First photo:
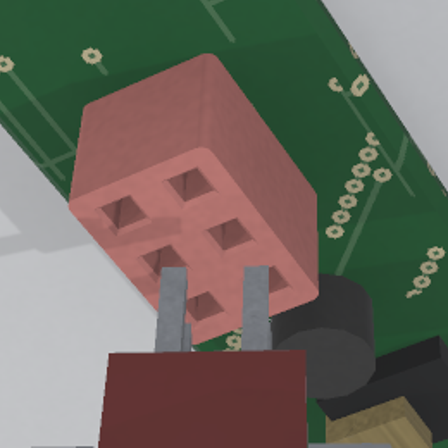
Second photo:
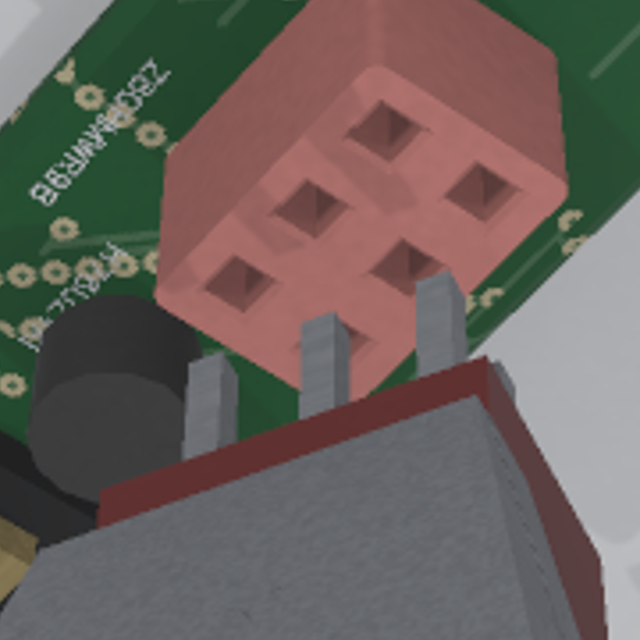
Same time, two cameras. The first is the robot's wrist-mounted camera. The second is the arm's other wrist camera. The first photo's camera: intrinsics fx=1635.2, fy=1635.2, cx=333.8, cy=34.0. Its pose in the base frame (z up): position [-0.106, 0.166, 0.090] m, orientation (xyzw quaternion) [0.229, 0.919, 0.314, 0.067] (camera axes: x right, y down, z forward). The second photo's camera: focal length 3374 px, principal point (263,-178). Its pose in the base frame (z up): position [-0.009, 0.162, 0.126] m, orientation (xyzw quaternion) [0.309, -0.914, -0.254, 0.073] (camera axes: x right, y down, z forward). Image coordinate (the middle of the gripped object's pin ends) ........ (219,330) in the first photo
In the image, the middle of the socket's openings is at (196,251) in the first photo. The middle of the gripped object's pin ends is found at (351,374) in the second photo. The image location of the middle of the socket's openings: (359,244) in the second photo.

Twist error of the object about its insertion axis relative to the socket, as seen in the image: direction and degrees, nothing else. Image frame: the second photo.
clockwise 27.5°
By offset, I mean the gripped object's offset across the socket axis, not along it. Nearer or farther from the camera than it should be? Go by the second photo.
farther
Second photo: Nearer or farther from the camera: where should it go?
nearer
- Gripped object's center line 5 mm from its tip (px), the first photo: (216,391)
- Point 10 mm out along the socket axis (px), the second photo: (359,399)
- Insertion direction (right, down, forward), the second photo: [0.02, -0.51, 0.86]
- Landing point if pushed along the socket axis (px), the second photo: (352,281)
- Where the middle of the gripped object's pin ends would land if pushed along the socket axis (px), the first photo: (222,262)
